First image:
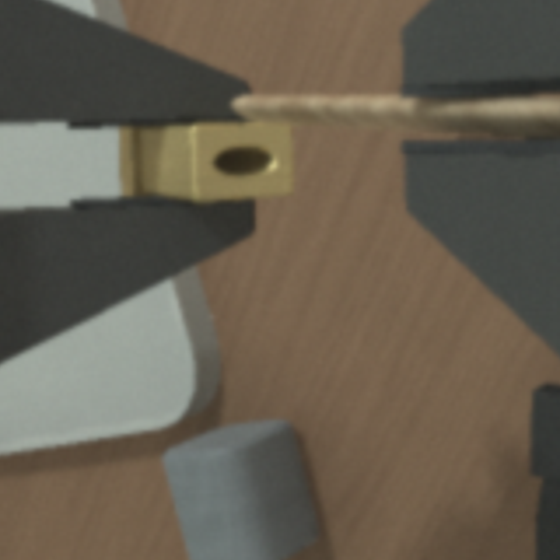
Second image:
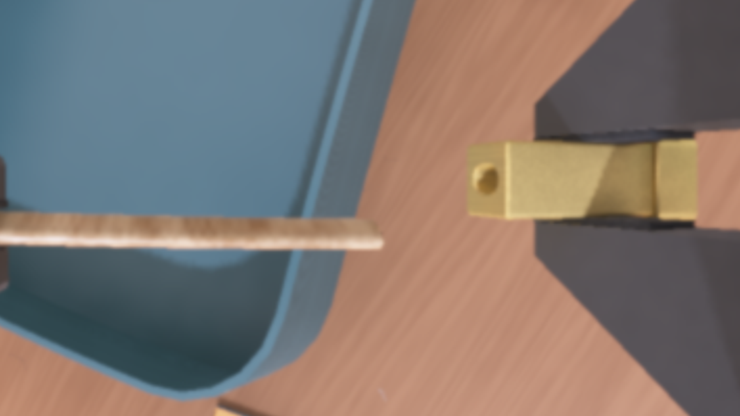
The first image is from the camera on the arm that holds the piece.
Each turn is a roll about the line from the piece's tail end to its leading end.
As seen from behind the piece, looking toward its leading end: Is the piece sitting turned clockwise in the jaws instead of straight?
Yes
